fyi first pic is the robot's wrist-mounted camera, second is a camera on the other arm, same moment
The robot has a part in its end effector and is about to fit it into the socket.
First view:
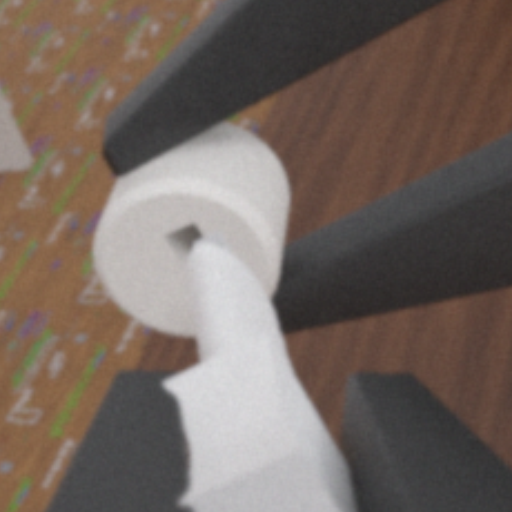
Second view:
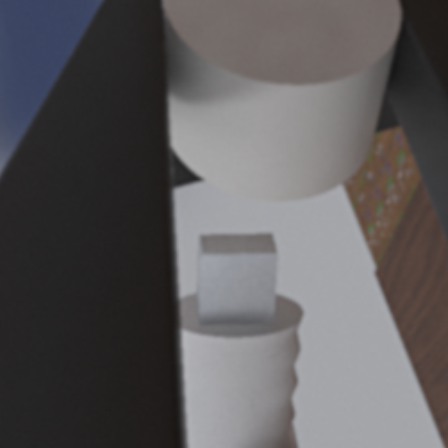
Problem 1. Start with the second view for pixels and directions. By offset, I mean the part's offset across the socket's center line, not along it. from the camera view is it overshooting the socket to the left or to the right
to the left

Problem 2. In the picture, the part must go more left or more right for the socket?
More right

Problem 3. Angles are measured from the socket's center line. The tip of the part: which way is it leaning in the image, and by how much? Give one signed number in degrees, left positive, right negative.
3°

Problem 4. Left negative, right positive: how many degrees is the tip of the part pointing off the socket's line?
-3°

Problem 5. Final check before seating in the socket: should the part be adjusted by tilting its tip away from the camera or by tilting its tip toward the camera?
It should be adjusted by tilting its tip 14° toward the camera.

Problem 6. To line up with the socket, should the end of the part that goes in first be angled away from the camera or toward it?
toward

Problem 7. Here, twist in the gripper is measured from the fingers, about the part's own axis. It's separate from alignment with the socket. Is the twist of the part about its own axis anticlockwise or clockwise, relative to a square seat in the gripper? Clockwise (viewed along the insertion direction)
anticlockwise

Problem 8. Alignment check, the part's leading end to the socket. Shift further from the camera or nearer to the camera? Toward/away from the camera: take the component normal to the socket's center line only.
further

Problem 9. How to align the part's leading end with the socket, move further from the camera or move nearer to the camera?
further

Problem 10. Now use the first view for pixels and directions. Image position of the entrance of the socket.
[198, 259]

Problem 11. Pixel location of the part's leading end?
[223, 264]

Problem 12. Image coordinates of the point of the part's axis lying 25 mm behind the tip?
[246, 358]

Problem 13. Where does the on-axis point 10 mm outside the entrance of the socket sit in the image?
[188, 297]

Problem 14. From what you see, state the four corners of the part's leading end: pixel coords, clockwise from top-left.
[194, 242], [218, 230], [252, 286], [228, 298]

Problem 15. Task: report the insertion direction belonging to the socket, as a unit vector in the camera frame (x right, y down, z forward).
[0.23, -0.52, 0.82]

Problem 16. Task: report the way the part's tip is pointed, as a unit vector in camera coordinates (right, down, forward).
[0.03, -0.42, 0.91]

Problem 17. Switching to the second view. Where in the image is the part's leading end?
[237, 243]

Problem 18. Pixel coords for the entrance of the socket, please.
[267, 134]

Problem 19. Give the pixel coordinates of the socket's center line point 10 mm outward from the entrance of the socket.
[260, 182]

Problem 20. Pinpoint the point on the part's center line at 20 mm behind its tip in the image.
[232, 355]

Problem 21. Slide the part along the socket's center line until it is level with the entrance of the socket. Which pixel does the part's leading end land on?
[244, 185]

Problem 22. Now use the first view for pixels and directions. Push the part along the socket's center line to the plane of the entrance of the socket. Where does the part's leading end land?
[233, 219]

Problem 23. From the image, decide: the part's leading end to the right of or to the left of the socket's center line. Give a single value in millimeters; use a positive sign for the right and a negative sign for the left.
4

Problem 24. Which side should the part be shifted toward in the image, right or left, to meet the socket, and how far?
Left, 4 mm
